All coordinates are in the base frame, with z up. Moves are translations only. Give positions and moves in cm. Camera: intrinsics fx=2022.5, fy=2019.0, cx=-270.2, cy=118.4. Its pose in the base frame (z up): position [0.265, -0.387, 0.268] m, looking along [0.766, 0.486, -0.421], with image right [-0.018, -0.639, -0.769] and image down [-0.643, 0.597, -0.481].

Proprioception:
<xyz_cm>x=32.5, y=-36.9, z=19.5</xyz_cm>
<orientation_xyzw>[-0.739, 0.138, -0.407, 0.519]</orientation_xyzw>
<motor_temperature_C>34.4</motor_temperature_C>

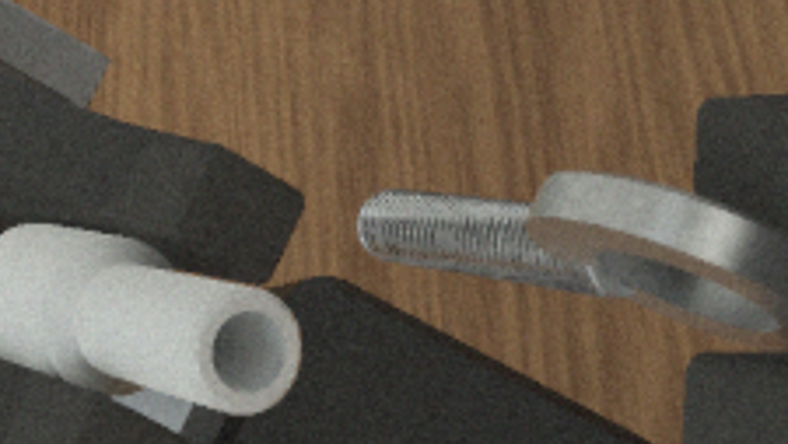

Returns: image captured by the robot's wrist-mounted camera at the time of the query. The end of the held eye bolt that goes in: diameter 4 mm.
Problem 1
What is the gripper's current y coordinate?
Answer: -36.9
